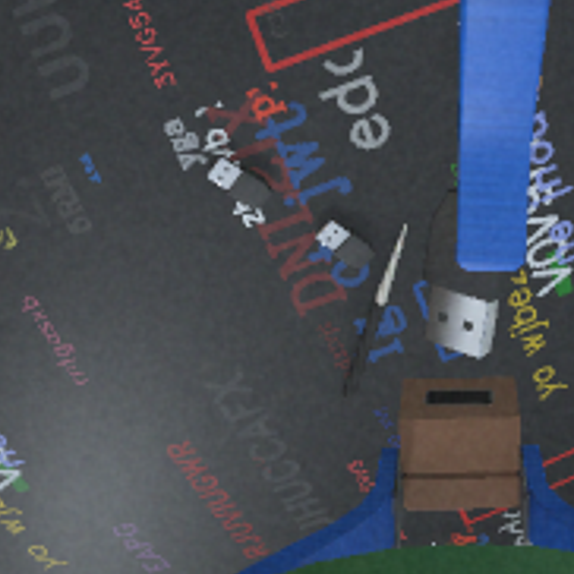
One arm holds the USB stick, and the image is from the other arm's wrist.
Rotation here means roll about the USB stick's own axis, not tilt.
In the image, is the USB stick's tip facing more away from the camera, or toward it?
Away

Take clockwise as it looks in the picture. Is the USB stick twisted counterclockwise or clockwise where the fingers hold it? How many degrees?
Clockwise, 29.6 degrees

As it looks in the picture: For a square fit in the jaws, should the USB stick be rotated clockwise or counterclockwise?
Counterclockwise

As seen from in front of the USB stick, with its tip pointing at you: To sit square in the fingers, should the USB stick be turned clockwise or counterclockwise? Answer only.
Clockwise

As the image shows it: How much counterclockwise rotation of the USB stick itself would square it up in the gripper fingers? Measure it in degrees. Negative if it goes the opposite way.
+29.6
